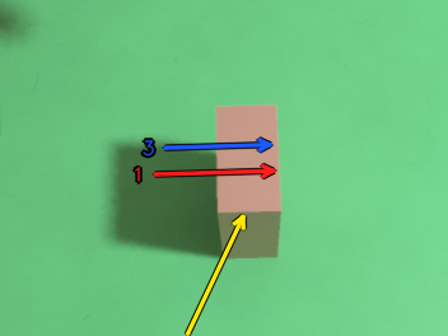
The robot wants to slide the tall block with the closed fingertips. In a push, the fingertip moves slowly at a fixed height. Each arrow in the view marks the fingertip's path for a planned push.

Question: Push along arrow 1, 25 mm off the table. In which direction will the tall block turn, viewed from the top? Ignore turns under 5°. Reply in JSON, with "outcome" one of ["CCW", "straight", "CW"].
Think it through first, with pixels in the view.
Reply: The push goes from (155, 174) to (273, 170).
In the view, it goes mostly right.
The center of mass is at (248, 186). Projected to the push's height, it's at (248, 194).
The push's line passes above the center of mass.
Pushing right, above the center of mass, turns it clockwise.
Answer: {"outcome": "CW"}
